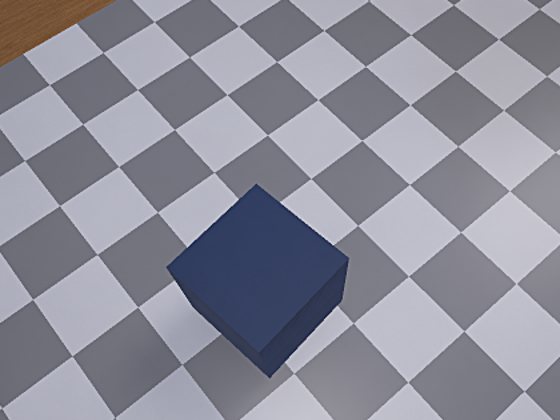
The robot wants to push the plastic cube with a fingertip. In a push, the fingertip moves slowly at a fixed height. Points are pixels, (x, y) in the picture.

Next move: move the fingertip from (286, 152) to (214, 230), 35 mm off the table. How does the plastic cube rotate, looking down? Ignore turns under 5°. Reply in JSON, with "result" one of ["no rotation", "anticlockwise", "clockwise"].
{"result": "anticlockwise"}
